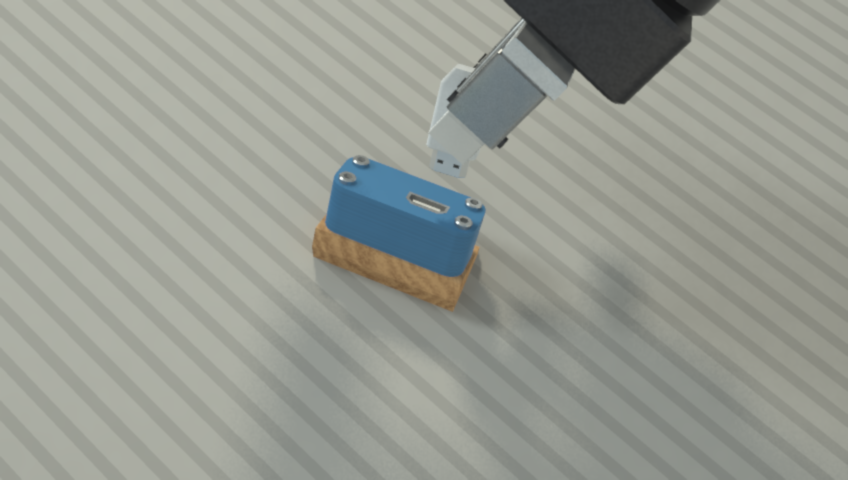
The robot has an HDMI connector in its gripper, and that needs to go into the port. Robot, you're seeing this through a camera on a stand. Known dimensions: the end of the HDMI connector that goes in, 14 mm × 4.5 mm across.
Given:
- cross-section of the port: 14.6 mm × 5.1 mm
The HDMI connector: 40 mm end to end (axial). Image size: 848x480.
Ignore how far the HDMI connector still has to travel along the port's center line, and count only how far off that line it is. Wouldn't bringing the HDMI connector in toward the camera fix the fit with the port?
No
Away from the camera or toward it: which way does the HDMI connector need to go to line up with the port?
away
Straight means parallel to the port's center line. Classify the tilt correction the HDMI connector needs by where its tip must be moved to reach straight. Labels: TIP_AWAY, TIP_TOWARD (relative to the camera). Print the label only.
TIP_AWAY
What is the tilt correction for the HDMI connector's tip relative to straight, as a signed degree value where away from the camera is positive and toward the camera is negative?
+8°
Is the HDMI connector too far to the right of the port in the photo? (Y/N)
Y
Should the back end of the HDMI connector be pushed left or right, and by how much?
Right, 2°
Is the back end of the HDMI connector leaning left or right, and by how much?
Left, 2°
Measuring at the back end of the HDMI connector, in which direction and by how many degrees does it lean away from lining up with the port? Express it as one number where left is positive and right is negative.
+2°
